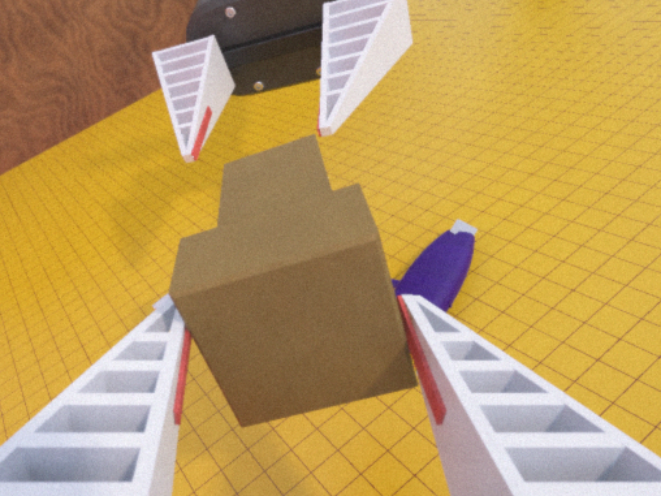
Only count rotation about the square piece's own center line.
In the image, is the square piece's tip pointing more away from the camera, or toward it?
away
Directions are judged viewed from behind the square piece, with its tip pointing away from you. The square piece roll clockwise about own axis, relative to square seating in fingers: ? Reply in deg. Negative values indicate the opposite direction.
-20
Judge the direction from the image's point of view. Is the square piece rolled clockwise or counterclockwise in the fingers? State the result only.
counterclockwise
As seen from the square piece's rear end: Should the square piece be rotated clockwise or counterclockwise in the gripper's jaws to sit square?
clockwise
